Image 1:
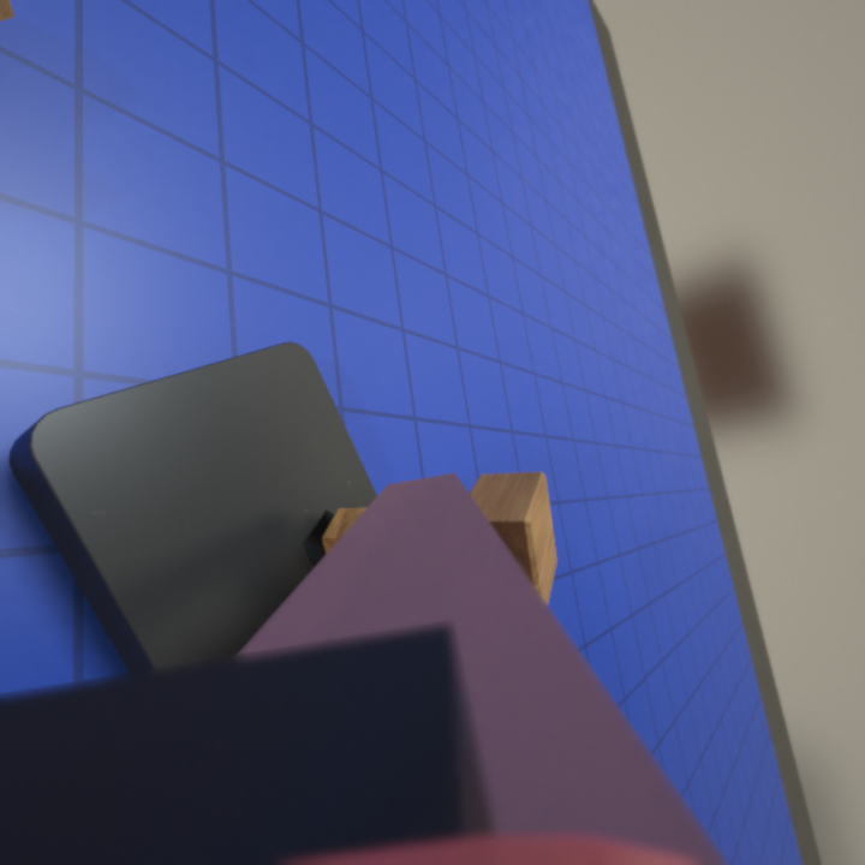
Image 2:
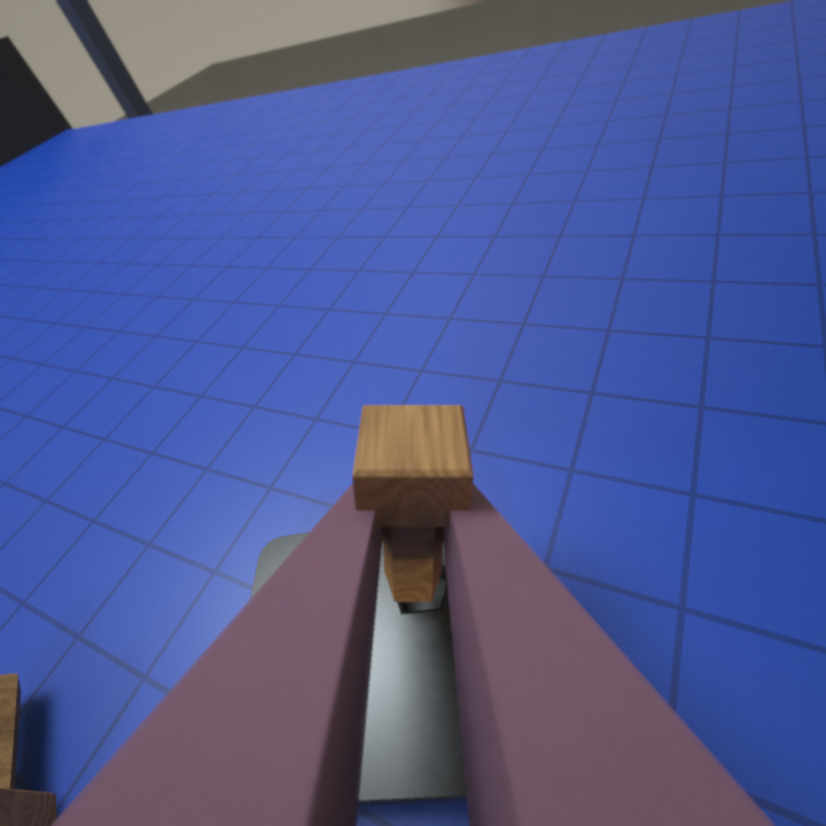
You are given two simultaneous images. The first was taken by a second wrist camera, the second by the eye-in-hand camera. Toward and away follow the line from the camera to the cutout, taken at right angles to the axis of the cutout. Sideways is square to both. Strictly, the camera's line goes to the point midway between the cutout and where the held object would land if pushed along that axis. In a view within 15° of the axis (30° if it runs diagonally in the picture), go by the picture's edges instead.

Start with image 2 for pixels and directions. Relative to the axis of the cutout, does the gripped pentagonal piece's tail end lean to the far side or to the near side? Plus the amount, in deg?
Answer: far side, 4 degrees

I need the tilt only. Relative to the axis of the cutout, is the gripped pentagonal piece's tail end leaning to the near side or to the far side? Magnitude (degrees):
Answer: far side, 4 degrees

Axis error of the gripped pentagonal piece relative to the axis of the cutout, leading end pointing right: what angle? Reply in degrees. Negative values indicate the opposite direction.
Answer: -18
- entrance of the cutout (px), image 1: (333, 546)
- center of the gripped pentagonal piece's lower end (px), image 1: (337, 541)
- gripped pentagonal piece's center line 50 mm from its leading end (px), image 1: (512, 543)
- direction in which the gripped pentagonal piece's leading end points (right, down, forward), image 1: [-0.92, 0.07, 0.38]
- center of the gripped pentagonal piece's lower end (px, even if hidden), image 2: (413, 581)
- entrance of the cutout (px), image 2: (420, 584)
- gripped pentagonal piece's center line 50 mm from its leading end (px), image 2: (413, 459)
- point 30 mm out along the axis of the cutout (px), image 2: (394, 540)
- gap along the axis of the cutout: 0.0034 m
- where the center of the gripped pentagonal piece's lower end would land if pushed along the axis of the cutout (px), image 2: (415, 586)
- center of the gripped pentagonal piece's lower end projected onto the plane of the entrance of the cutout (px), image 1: (329, 542)

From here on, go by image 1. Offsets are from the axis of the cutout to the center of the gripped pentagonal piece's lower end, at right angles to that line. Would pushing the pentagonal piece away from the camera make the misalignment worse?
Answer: No

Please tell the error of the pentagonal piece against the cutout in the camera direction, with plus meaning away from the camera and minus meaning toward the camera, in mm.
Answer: -1.1 mm
